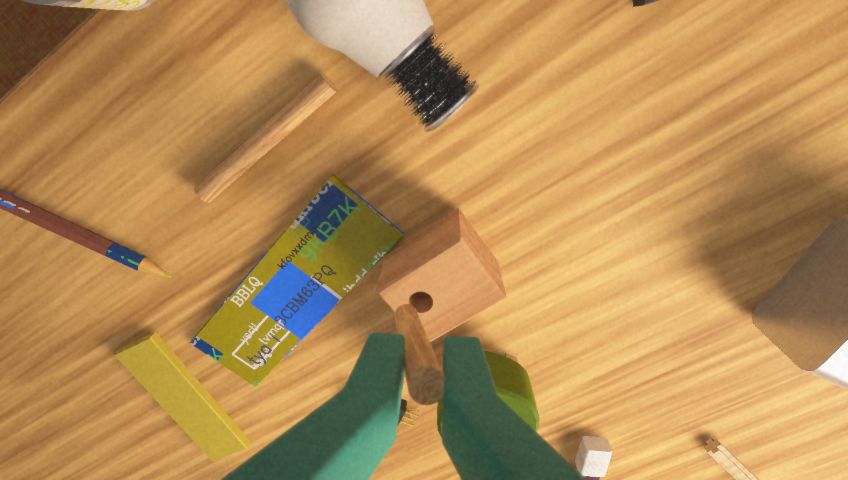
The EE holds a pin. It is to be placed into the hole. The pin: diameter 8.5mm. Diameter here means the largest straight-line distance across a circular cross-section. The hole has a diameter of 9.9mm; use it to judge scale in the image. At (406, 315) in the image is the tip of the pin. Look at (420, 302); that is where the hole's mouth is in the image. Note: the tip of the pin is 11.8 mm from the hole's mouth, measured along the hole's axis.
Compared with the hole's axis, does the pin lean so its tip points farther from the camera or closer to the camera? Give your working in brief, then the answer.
Tip at (406, 315)
50 mm back along its center line: (417, 353)
If it were straight, that would be at (392, 413)
The difference has a component of 53.0 px closer to the camera
At about 2.88 px/mm, that's 53.0 / 2.88 = 18.4 mm
Its tail end leans asin(18.4 / 50) = 22° that way, so its tip points farther from the camera
Answer: farther
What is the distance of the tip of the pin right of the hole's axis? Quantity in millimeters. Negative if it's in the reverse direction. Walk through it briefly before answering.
Tip at (406, 315), hole at (420, 302)
Gap along the axis ≈ 11.8 mm
Pushed straight in, it lands at (408, 298)
Its miss has a component of 12.8 px left
Scale that way ≈ 2.51 px/mm
Offset = 12.8 / 2.51 = 5.1 mm
Answer: -5.1
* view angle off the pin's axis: 12°
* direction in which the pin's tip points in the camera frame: [-0.10, -0.05, 0.99]
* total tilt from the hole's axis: 22°
